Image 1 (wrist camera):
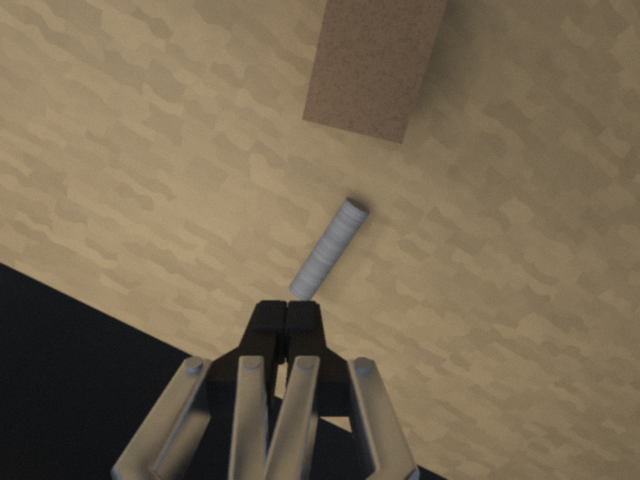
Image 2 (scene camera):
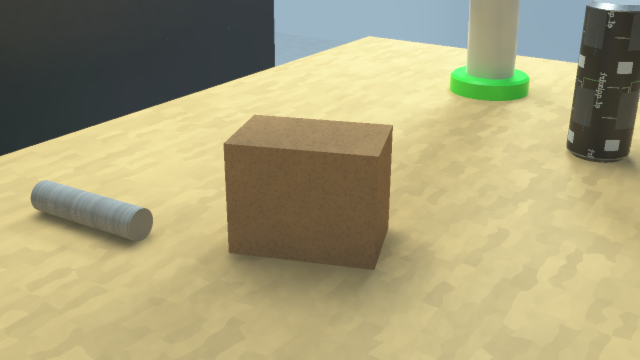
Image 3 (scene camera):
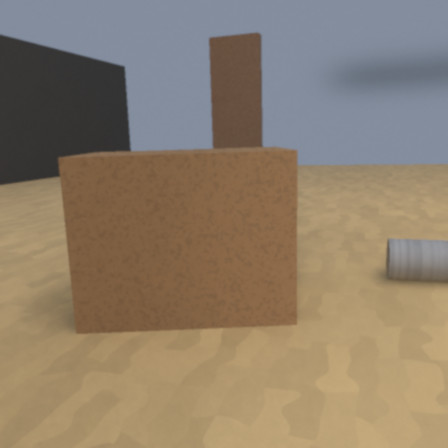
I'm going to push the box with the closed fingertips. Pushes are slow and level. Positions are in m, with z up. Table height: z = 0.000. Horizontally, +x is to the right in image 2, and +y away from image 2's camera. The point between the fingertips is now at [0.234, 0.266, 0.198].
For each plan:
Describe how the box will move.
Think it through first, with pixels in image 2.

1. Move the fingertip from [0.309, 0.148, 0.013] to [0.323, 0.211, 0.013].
Center of mass: [311, 188]
Path: [278, 280] to [306, 231]
The line of the push goes through the center of mass.
That leaves almost no lever to turn it.
Answer: It slides along with almost no turn.
